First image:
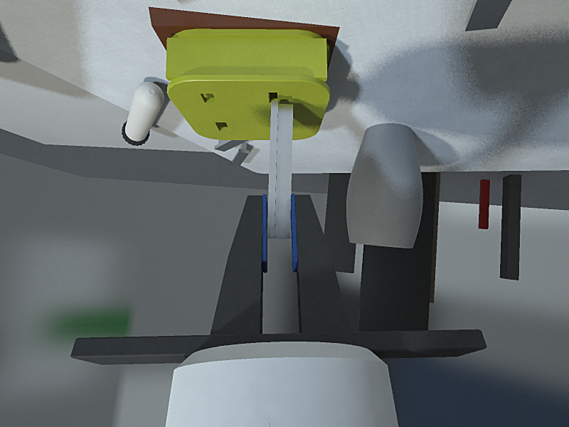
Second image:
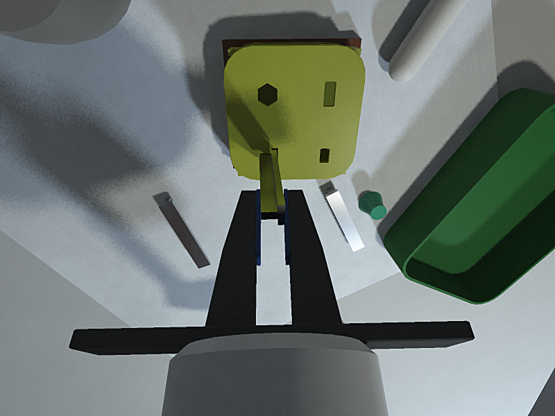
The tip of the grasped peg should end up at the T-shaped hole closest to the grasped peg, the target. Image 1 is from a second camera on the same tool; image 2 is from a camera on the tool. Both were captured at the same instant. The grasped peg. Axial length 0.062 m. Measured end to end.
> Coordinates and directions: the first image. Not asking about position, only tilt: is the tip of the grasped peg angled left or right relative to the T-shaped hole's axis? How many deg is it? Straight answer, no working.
2 degrees right

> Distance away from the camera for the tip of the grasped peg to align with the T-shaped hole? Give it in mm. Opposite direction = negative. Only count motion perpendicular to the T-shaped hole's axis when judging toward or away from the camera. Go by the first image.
0

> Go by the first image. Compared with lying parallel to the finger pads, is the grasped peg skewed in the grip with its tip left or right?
Right

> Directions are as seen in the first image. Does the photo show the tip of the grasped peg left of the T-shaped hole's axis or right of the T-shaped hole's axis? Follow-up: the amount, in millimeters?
1 mm right
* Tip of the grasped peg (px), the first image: (282, 105)
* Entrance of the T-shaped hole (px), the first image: (280, 98)
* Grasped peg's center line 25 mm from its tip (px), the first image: (280, 158)
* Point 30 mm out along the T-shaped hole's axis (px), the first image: (281, 161)
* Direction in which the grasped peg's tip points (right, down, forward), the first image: [0.03, -0.99, 0.10]
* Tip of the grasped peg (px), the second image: (267, 158)
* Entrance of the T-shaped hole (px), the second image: (268, 156)
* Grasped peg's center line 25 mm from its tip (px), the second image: (269, 176)
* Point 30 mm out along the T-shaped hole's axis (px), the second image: (269, 178)
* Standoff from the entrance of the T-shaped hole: 3 mm
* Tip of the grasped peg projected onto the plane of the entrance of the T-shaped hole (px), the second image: (267, 156)
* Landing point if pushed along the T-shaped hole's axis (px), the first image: (282, 98)
